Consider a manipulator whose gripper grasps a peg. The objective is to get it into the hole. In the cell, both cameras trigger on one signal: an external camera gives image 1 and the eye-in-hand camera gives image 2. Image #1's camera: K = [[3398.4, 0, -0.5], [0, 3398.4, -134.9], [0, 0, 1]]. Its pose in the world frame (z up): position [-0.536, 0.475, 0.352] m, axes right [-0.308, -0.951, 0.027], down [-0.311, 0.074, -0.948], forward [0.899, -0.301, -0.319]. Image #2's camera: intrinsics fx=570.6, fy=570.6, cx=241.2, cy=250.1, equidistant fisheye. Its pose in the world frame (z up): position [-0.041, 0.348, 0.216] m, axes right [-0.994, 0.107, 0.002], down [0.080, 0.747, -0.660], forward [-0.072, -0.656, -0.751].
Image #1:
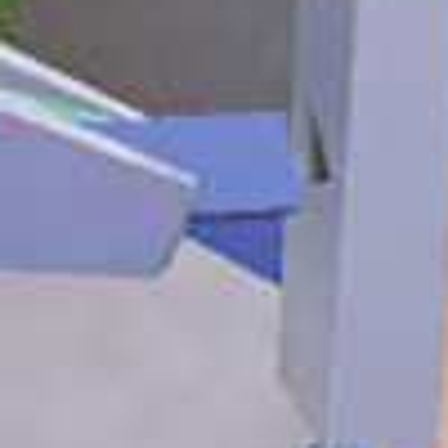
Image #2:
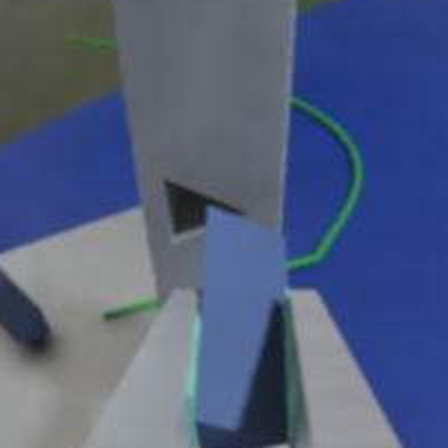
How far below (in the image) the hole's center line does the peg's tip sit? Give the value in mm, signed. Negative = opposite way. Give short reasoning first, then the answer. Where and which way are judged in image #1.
Tip at (288, 179), hole at (310, 149)
Gap along the axis ≈ 6.6 mm
Pushed straight in, it lands at (326, 177)
Its miss has a component of 28.2 px toward the bottom of the picture
Scale that way ≈ 5.86 px/mm
Offset = 28.2 / 5.86 = 4.8 mm
Answer: 4.8
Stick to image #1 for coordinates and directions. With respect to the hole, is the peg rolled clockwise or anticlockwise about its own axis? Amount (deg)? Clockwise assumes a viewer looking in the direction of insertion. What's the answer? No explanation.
0 degrees
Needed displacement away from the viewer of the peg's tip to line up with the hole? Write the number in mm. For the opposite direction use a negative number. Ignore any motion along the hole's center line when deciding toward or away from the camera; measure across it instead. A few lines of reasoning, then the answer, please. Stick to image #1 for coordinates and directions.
Image #1: tip at (288, 179), hole at (310, 149)
Image #2: tip at (234, 236), hole at (194, 213)
Let g be the gap along the axis, d the offset away from image #1's camera, and s the offset downward in image #1
s ≈ 4.8 mm
In image #1 it looks 4.0 mm out along the axis: 0.96 g + 0.28 d = 4.0
In image #2 it looks 9.7 mm across the axis (right is positive): -0.85 d + 0.52 s = 9.7
Solving: g = 6.6 mm, d = -8.5 mm
Answer: 8.5
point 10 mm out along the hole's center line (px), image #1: (254, 152)
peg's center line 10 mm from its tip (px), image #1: (231, 182)
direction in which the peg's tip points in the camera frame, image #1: [0.98, -0.04, 0.19]
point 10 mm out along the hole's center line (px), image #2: (191, 244)
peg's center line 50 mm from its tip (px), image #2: (229, 442)
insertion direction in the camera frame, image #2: [0.01, -0.75, 0.66]
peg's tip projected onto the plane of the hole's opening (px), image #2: (235, 216)
